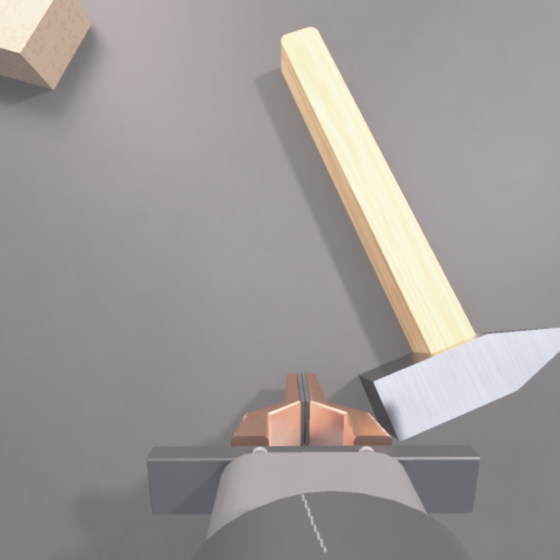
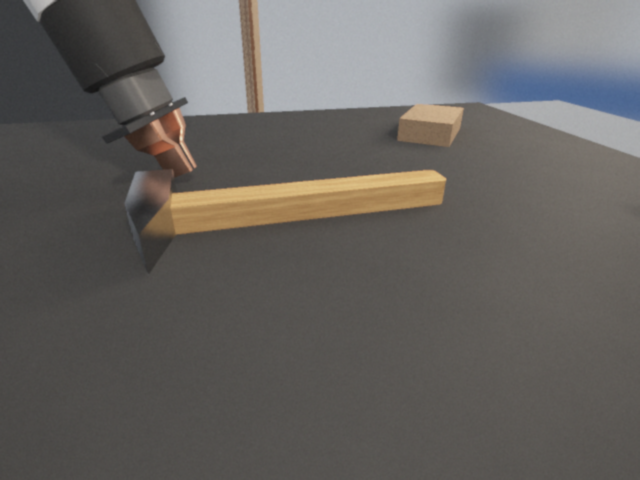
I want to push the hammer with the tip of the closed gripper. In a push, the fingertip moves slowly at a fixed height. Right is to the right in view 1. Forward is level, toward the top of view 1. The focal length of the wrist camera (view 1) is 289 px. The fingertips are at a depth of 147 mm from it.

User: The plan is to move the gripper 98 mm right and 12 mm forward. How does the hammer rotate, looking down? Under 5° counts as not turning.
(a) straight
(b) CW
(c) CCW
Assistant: c
